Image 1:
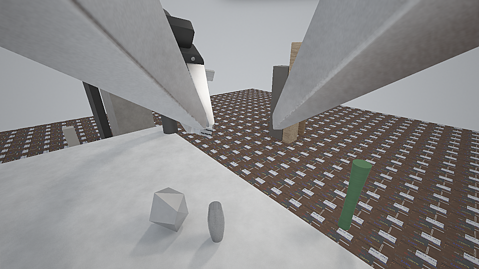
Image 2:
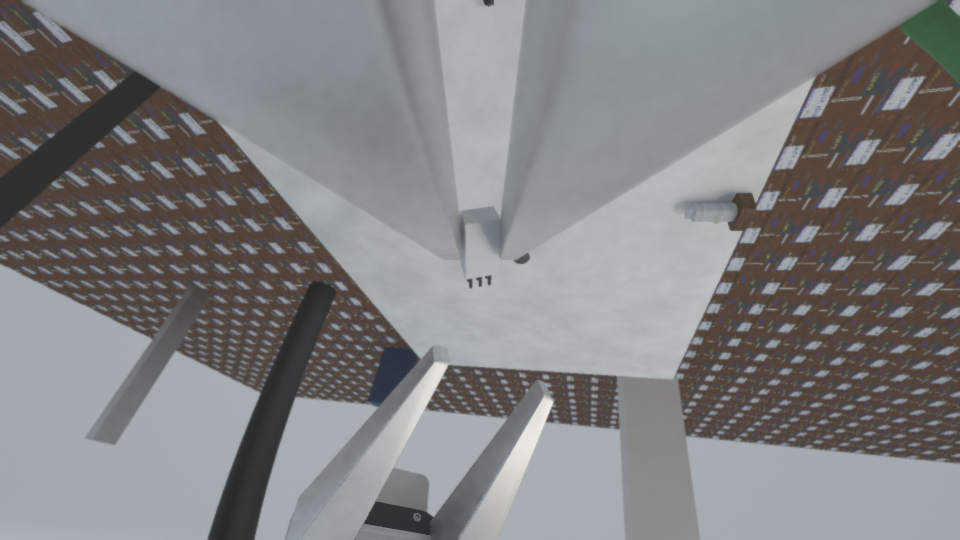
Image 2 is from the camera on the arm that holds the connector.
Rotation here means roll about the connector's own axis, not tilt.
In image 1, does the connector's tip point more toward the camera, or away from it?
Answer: toward
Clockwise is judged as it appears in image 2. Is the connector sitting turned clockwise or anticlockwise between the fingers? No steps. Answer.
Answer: anticlockwise
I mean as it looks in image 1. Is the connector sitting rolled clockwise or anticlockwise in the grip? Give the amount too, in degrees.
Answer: clockwise, 15 degrees
